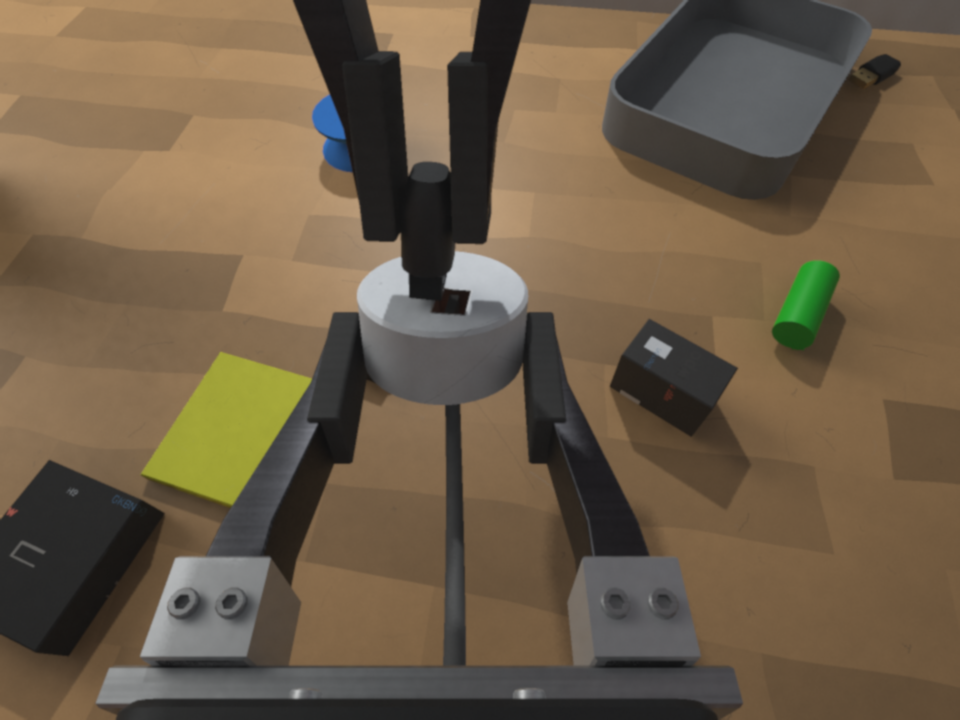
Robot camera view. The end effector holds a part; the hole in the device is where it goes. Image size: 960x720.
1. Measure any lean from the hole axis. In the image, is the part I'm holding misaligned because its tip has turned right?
No
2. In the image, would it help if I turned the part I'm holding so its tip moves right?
Yes
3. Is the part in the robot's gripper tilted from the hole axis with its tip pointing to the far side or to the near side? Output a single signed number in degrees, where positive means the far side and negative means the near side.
4
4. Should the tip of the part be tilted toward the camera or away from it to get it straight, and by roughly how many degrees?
Toward the camera, 4°
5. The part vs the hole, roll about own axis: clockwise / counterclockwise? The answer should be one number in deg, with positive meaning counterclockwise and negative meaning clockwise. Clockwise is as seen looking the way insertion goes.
2
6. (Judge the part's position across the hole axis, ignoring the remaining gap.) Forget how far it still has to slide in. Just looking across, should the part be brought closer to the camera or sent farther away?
closer
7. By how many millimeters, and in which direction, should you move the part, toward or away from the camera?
3 mm toward the camera
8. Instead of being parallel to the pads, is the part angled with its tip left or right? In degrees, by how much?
left, 4°
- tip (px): [428, 287]
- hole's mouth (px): [451, 301]
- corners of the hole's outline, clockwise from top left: [439, 288], [471, 290], [465, 315], [431, 312]
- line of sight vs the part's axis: 57°
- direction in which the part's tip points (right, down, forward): [-0.06, 0.76, 0.65]
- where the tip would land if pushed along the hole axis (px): [428, 295]
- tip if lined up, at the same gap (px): [451, 293]
